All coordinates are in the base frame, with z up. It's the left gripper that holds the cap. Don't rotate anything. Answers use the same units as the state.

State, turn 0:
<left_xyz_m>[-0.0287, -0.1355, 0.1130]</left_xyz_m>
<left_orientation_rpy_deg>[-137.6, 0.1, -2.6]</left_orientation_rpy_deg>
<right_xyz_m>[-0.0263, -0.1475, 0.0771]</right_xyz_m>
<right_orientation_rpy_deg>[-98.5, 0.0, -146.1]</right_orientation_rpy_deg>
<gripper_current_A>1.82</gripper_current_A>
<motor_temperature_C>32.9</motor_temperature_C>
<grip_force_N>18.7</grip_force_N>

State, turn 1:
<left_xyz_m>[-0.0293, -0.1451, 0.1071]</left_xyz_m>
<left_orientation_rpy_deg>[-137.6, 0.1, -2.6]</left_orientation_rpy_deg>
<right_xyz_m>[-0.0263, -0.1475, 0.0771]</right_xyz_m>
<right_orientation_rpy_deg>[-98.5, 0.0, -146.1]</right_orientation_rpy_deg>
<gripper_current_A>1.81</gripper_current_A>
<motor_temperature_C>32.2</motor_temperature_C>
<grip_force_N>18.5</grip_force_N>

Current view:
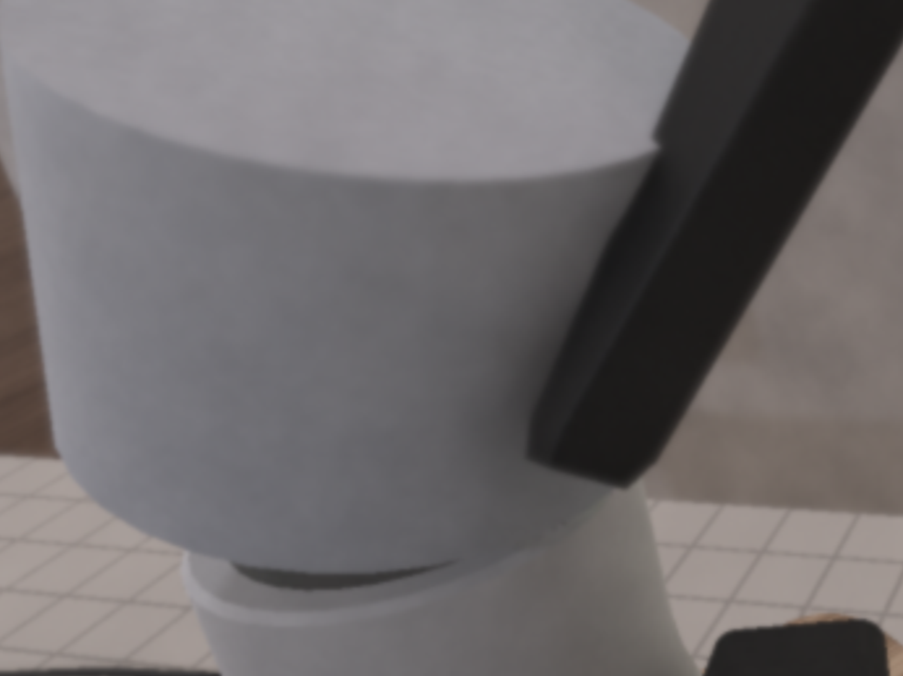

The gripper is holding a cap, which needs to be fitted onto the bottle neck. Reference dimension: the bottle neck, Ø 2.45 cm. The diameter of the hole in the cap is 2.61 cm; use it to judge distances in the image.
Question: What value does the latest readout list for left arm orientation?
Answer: [-137.6, 0.1, -2.6]

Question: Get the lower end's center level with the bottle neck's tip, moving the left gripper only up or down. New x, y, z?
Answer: [-0.0293, -0.1451, 0.1005]

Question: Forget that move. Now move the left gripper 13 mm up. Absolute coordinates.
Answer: [-0.0293, -0.1451, 0.1201]
